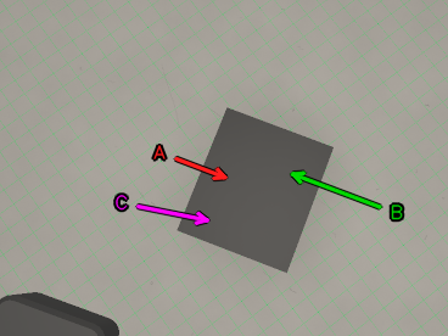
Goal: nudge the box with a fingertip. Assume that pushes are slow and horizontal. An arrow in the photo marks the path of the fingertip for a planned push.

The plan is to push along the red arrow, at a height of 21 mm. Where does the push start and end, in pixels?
From (176, 158) to (224, 177)

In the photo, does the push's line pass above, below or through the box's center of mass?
Through it

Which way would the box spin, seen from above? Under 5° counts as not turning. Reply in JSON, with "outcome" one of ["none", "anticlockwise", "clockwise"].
{"outcome": "none"}
